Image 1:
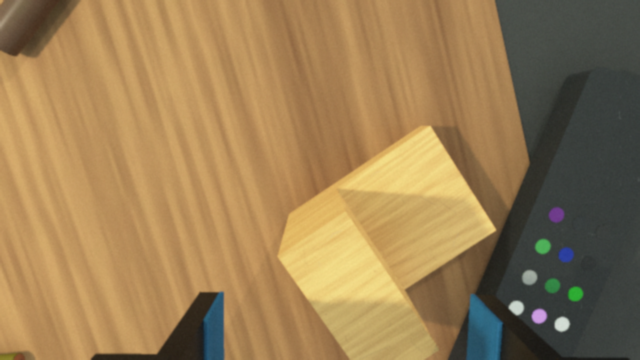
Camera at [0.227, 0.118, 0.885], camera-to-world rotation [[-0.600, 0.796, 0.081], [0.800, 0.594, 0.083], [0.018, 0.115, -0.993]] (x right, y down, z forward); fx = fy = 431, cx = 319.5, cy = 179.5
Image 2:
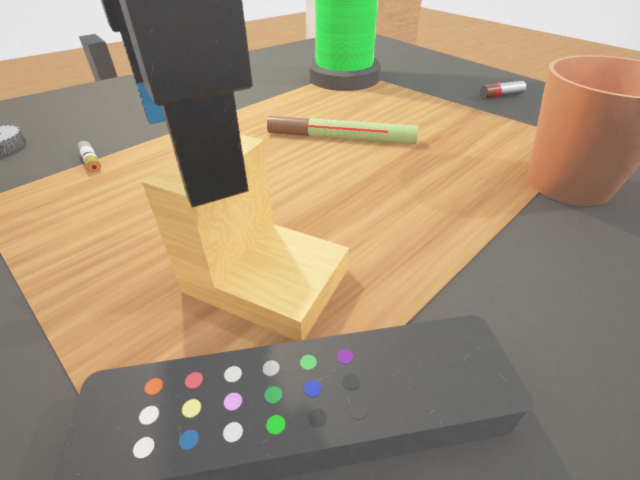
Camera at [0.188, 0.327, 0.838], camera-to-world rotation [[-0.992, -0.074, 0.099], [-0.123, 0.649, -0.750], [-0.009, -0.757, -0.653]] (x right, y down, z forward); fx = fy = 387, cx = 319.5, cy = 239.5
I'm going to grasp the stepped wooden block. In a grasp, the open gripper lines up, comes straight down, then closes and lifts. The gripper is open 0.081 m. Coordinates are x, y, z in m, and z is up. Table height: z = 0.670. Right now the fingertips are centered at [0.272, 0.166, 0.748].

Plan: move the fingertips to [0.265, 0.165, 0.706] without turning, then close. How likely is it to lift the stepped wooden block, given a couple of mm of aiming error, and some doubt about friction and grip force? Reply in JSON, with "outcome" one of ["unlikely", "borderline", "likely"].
{"outcome": "likely"}
